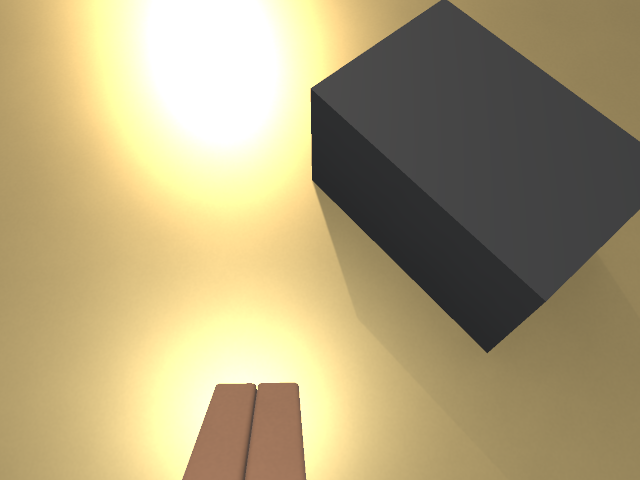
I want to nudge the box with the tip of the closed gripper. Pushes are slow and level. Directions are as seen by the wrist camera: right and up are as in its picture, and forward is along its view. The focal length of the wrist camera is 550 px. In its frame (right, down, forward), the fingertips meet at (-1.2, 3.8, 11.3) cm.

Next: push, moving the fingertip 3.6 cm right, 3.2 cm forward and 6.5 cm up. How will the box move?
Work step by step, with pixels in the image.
The push goes from (259, 426) to (408, 138).
In the image, it goes mostly up.
The center of mass is at (465, 176). Projected to the push's height, it's at (457, 195).
The push's line passes left of the center of mass.
Pushing up, left of the center of mass, turns it clockwise.
Answer: It slides, and turns clockwise by about 30° (seen from above).
